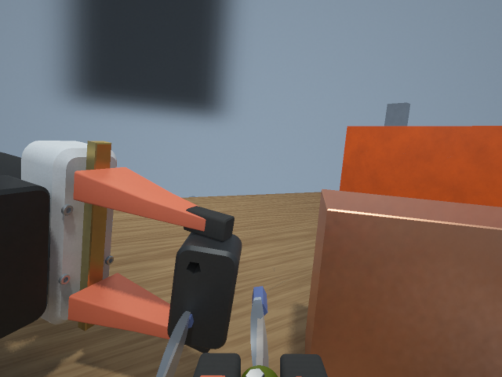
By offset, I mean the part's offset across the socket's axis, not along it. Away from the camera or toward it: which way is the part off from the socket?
away

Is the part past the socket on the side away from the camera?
Yes

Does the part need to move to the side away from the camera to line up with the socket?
No

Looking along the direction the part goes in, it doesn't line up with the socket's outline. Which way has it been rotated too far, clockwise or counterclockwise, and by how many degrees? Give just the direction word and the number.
counterclockwise 17

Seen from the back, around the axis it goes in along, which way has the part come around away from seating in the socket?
Counterclockwise

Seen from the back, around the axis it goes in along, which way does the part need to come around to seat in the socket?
Clockwise

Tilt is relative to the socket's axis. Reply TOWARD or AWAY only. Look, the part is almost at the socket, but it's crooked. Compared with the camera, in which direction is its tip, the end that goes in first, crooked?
AWAY

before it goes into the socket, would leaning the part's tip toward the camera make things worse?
no

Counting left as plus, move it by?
25 mm
